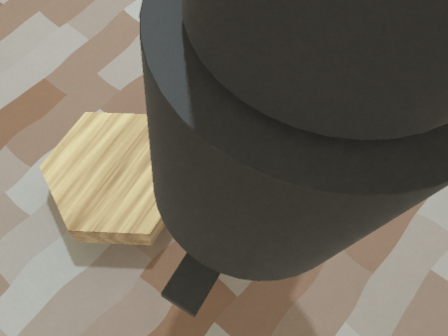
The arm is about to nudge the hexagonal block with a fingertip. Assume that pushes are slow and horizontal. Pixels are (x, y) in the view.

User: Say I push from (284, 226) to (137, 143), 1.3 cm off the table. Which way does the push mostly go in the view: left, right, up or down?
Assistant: left

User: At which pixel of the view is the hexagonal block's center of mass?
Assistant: (117, 177)

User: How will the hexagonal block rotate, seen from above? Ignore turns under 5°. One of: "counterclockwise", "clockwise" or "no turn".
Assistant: counterclockwise
